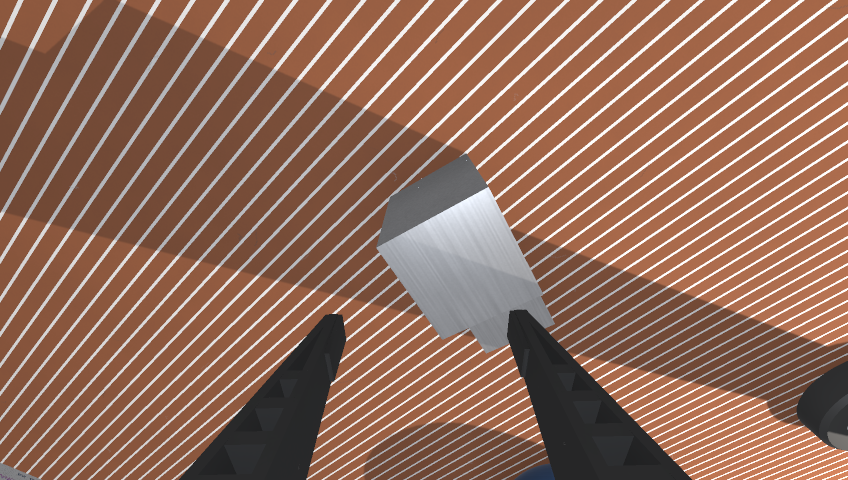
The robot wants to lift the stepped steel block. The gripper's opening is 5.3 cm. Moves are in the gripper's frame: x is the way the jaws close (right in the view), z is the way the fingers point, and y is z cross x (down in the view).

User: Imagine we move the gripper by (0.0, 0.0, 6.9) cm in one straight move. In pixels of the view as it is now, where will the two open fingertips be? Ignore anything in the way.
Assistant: (372, 237) and (475, 235)

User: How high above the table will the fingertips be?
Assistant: 3.0 cm

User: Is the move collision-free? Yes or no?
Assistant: No
